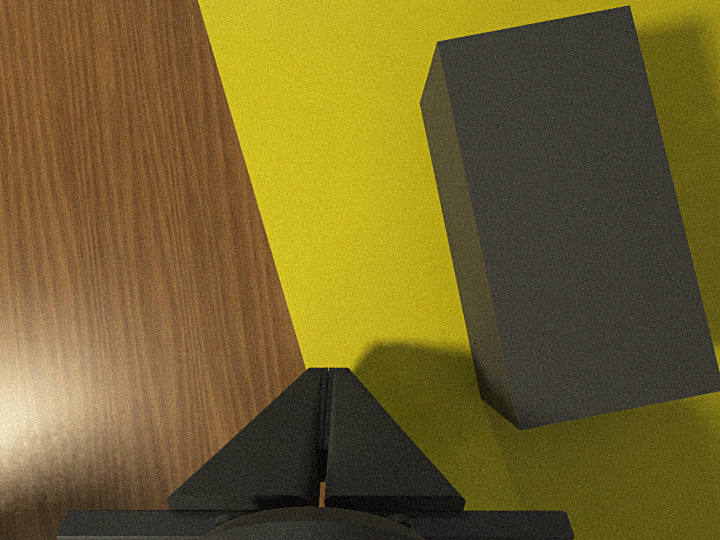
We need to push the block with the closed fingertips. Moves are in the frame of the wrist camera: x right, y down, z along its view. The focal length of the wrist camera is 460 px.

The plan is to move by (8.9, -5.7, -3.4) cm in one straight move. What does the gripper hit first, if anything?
The block
